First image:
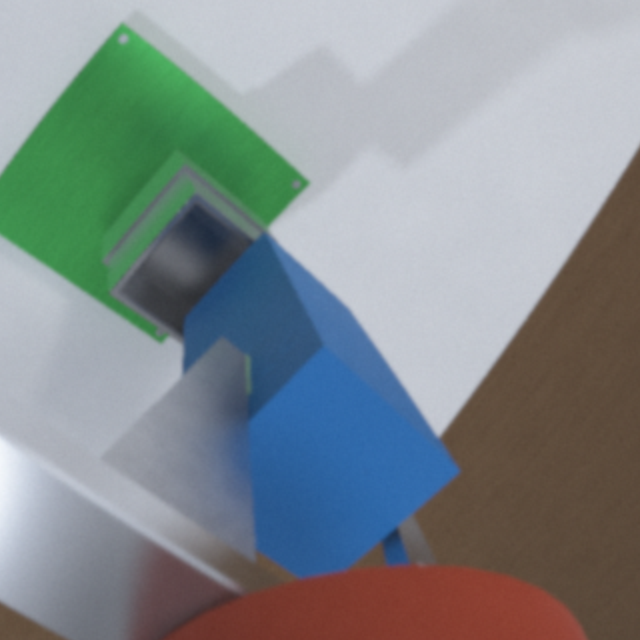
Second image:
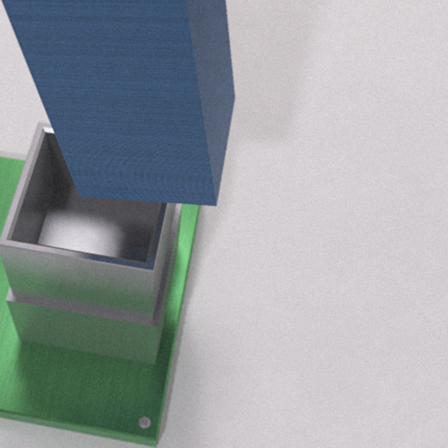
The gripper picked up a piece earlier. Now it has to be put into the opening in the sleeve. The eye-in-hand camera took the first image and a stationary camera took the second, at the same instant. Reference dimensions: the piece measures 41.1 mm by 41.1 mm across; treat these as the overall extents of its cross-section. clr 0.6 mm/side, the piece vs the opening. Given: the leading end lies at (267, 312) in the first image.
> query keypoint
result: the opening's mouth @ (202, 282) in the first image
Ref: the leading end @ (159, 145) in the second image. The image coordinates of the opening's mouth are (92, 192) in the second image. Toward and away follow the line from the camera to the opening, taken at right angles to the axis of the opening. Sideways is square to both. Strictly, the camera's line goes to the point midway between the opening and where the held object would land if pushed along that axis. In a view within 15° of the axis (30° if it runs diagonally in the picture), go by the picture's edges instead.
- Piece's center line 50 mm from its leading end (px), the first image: (285, 366)
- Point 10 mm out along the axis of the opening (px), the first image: (205, 292)
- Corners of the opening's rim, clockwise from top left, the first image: (196, 203), (282, 273), (207, 353), (120, 292)
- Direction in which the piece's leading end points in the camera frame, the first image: [-0.06, -0.49, 0.87]
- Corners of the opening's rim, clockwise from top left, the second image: (45, 129), (169, 149), (145, 260), (10, 237)
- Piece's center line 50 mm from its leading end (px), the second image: (130, 22)
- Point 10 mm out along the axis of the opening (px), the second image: (91, 174)
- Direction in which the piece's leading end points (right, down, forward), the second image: [0.15, 0.55, 0.82]
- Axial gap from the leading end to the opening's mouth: 17.0 mm
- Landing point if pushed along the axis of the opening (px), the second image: (158, 177)
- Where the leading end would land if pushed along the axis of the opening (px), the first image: (257, 293)
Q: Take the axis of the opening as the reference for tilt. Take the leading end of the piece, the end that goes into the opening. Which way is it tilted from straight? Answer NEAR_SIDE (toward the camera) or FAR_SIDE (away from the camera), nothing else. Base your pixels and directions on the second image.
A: NEAR_SIDE
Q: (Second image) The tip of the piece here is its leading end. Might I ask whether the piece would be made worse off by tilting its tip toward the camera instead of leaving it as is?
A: Yes
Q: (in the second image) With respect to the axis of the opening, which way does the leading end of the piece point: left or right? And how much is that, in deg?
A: Right, 9°
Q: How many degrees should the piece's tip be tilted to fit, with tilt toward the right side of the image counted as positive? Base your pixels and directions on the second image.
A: -9°
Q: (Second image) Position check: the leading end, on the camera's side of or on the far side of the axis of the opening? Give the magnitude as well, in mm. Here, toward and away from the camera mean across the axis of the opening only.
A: Far side, 5.1 mm
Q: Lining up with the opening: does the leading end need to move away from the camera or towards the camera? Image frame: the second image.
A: Towards
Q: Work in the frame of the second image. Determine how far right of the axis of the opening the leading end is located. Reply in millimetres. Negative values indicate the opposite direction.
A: 21.1
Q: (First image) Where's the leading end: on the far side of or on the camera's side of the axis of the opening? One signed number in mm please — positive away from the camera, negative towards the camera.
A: 13.3
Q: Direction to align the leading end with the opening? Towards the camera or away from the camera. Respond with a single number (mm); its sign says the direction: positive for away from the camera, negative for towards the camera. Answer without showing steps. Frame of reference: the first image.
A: -13.3
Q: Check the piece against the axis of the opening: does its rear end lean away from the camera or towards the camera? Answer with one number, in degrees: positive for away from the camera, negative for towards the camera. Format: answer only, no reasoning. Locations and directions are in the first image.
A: -9
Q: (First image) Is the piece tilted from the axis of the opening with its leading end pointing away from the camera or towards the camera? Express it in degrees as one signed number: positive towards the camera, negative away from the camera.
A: -9
